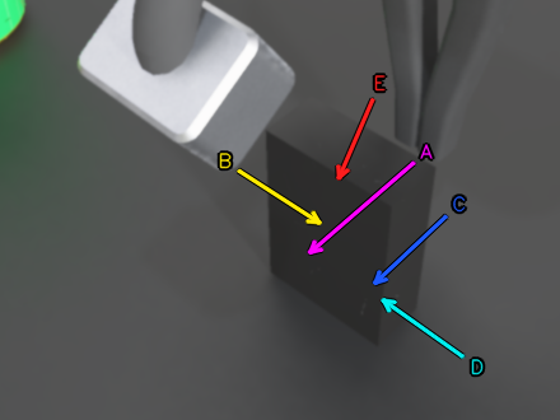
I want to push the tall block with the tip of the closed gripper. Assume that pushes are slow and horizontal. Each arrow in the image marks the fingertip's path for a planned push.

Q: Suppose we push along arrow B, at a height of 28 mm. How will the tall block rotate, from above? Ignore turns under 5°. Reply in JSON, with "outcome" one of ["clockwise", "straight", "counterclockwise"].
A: {"outcome": "straight"}
